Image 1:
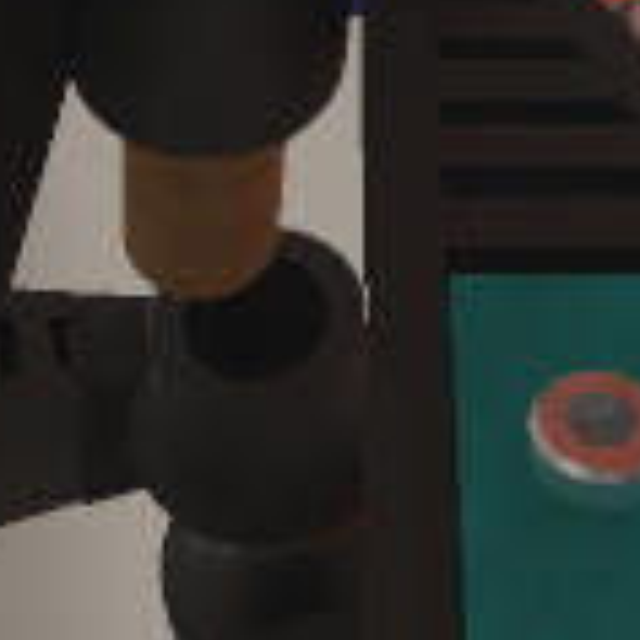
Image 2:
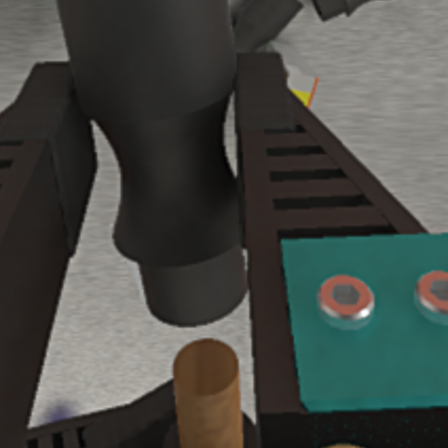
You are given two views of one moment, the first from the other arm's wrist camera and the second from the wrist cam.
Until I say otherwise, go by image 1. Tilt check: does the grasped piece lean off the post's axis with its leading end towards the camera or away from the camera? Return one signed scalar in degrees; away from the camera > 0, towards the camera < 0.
3
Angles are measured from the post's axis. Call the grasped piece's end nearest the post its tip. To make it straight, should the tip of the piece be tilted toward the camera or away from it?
The tip should be tilted 3° toward the camera.
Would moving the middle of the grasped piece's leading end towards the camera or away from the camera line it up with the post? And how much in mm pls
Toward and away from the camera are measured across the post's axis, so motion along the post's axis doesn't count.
Towards, 1 mm
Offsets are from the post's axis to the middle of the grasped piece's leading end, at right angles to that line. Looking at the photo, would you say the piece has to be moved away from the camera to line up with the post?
No
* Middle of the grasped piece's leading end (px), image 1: [255, 314]
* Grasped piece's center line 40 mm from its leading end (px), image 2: [156, 70]
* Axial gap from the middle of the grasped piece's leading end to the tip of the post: 12 mm
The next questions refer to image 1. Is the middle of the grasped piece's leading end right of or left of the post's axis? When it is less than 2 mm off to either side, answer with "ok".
Right
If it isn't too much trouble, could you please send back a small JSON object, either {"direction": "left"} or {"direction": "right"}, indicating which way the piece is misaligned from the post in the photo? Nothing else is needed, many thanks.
{"direction": "right"}
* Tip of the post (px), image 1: [201, 230]
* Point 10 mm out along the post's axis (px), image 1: [198, 304]
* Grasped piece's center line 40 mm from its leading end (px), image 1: [293, 568]
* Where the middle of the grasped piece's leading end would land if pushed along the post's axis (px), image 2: [201, 343]
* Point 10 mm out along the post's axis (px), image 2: [202, 322]
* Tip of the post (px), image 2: [205, 365]
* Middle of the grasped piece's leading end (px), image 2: [197, 290]
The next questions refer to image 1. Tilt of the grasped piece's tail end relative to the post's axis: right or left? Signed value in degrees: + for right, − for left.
8
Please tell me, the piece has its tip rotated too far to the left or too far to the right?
Too far to the left.
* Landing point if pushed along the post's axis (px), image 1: [262, 223]
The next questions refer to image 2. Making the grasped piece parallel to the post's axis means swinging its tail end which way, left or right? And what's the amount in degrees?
Right, 5 degrees
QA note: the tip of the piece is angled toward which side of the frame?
Right
